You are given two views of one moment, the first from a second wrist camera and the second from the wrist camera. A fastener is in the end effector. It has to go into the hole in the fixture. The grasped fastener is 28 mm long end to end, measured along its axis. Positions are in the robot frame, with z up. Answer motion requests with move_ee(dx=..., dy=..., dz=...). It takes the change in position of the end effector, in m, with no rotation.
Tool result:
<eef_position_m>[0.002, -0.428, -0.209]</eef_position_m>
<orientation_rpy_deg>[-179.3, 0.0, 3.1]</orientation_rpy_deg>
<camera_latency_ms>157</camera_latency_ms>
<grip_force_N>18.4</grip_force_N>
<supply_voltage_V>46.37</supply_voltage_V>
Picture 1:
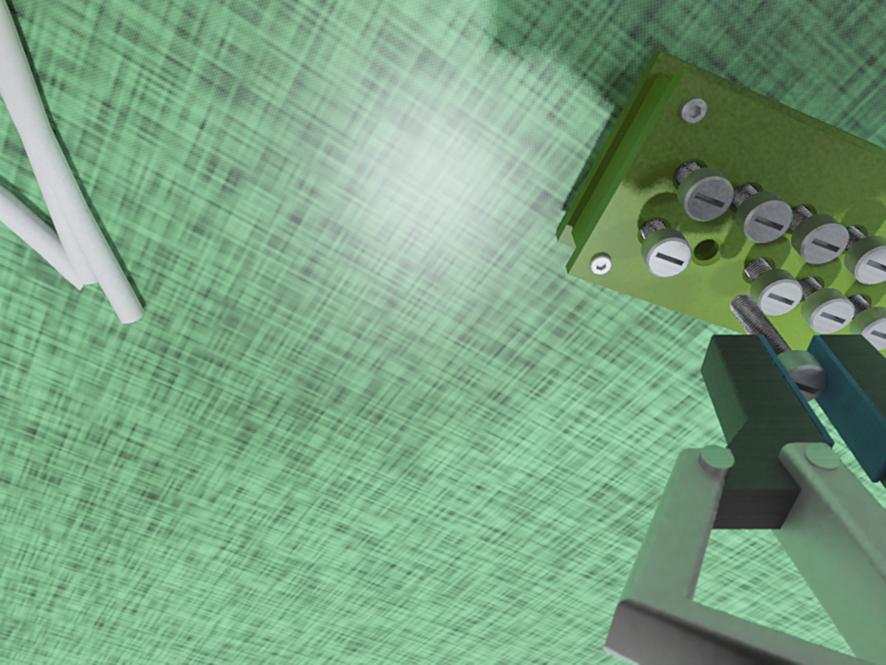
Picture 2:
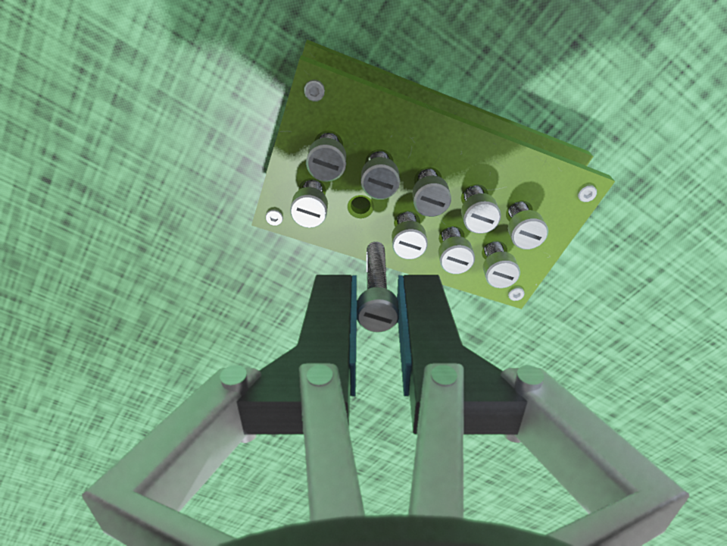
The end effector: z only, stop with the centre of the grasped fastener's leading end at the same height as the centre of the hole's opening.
move_ee(dx=0.000, dy=0.000, dz=-0.013)
